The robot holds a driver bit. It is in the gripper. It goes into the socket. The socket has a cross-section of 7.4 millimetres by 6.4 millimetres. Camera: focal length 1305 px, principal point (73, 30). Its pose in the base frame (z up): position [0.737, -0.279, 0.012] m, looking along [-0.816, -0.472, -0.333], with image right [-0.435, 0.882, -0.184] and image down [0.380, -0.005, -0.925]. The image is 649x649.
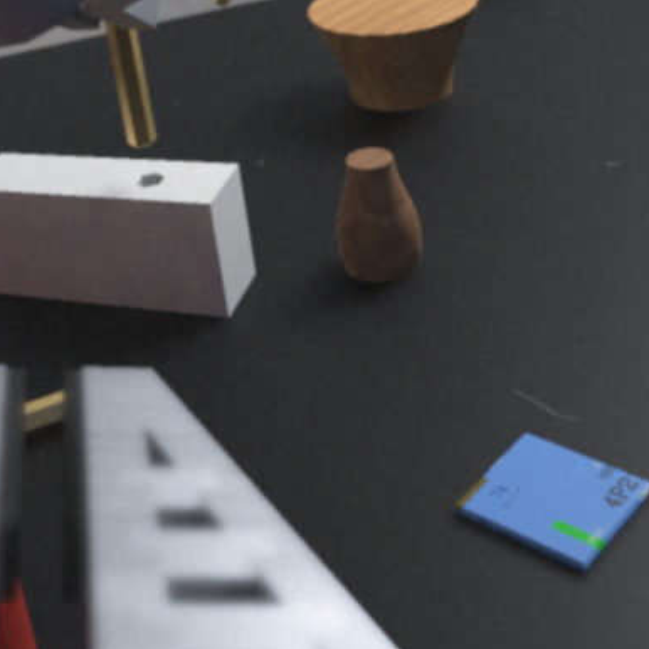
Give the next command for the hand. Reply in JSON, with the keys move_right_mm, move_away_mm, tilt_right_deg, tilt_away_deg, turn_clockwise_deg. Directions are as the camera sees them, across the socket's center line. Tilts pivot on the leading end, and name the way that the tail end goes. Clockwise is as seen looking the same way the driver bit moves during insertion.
{"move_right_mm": 0.0, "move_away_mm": 0.0, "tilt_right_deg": 0, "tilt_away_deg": 0, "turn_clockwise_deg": 0}
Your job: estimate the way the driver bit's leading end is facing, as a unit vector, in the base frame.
[0.00, 0.01, -1.00]
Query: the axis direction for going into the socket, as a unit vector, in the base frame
[0.00, 0.00, -1.00]
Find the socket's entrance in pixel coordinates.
(149, 179)
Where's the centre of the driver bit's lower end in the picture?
(142, 142)
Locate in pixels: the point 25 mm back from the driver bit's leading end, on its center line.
(125, 50)
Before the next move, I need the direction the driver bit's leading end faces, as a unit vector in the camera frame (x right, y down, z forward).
[0.19, 0.93, 0.33]
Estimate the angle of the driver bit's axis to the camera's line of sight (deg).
65°
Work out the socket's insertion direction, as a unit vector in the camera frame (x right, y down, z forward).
[0.18, 0.92, 0.33]
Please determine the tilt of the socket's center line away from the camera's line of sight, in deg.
64°
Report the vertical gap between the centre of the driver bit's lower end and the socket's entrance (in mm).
10.7 mm
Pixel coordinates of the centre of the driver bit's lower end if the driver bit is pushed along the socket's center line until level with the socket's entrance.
(149, 179)
